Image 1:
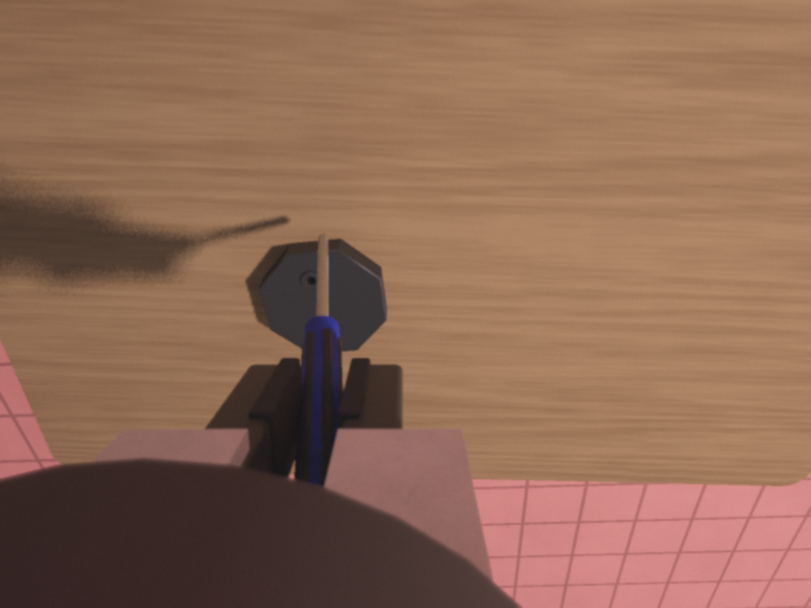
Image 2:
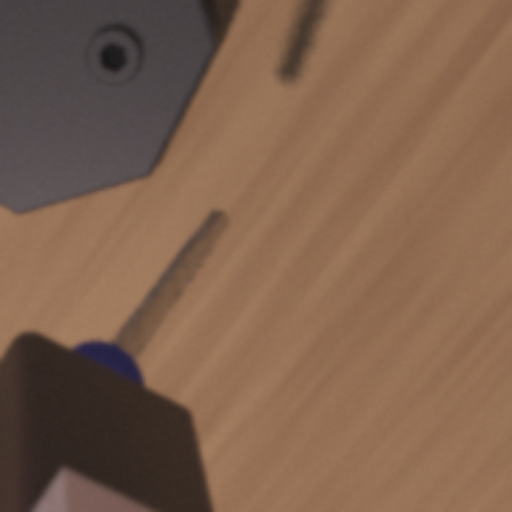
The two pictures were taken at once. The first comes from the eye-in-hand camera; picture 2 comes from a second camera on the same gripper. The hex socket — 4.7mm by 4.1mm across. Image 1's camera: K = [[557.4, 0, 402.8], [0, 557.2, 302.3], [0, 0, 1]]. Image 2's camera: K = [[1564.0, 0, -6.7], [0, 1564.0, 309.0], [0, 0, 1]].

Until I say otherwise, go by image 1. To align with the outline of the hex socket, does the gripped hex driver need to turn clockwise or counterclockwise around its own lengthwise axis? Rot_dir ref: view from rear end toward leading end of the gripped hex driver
Clockwise
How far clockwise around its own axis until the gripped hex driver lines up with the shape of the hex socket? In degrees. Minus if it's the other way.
17
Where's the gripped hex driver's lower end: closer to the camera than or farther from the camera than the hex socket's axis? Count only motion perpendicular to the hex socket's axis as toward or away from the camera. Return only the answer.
Closer
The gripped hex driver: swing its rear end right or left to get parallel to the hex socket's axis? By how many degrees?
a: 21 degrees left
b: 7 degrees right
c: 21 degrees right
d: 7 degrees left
d
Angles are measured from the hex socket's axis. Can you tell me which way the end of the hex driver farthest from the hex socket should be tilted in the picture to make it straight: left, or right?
Left
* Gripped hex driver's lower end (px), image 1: (323, 236)
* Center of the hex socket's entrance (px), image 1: (310, 281)
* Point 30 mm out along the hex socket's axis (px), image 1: (300, 318)
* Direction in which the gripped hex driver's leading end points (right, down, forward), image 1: [-0.11, -0.57, 0.82]
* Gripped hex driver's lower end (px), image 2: (218, 220)
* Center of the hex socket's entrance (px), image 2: (113, 57)
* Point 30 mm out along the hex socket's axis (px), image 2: (71, 87)
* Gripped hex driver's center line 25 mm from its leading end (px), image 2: (178, 274)
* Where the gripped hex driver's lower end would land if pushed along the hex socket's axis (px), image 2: (228, 202)
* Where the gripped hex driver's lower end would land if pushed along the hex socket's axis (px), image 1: (326, 224)
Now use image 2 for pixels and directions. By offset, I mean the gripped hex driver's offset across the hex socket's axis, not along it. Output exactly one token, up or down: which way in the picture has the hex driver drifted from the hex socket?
down
